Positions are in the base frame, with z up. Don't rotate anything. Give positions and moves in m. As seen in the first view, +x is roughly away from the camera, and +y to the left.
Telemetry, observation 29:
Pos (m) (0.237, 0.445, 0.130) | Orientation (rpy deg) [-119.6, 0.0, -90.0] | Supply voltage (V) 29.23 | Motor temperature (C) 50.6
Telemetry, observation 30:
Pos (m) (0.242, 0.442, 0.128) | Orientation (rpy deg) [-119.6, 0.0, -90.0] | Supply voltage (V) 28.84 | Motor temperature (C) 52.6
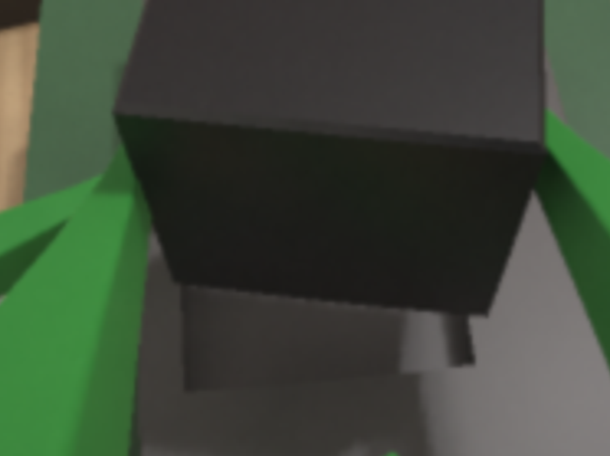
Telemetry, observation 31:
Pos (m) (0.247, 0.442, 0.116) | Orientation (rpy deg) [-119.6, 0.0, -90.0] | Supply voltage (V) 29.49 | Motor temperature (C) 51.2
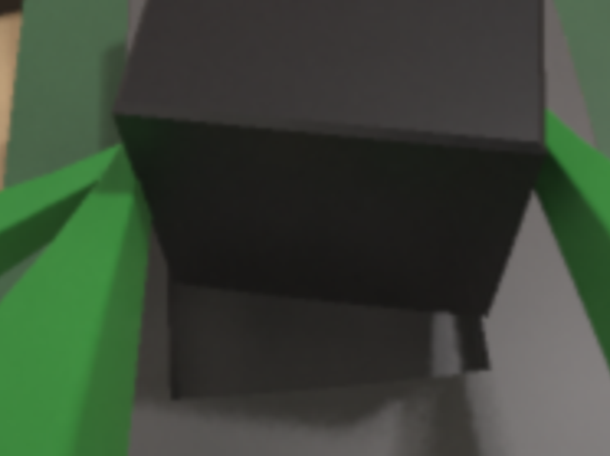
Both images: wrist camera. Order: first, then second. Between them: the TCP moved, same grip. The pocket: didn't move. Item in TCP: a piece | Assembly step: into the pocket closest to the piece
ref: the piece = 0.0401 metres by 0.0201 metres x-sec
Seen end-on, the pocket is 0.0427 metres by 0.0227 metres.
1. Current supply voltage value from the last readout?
29.49 V
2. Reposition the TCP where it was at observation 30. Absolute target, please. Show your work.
Now at (0.247, 0.442, 0.116)
Move by (-0.005, 0.000, 0.012)
x: 0.247 - 0.005 = 0.242
y: 0.442 + 0.000 = 0.442
z: 0.116 + 0.012 = 0.128
Answer: (0.242, 0.442, 0.128)
